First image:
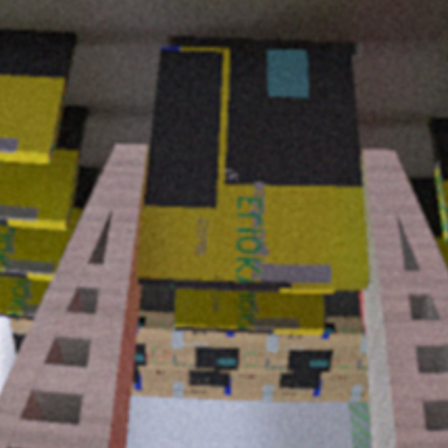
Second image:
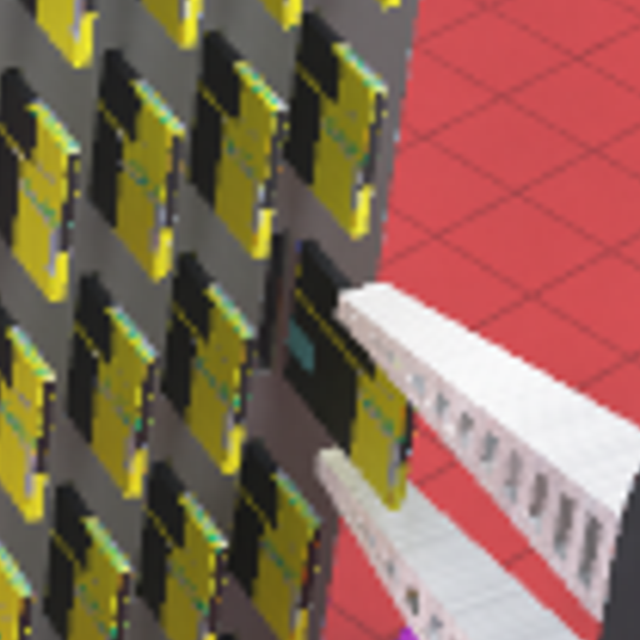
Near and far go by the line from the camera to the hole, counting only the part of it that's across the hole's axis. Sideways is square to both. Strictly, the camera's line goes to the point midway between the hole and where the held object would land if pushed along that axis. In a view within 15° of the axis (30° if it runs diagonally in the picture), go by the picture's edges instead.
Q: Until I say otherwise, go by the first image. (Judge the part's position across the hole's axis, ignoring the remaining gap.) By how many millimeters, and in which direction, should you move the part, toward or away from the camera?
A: 2.3 mm away from the camera
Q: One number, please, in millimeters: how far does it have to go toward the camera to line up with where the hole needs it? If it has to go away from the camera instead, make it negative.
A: -2.3 mm
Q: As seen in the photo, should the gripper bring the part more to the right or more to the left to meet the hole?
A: It should bring it more to the right.
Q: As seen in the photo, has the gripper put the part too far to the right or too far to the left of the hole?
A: It has put it too far to the left.
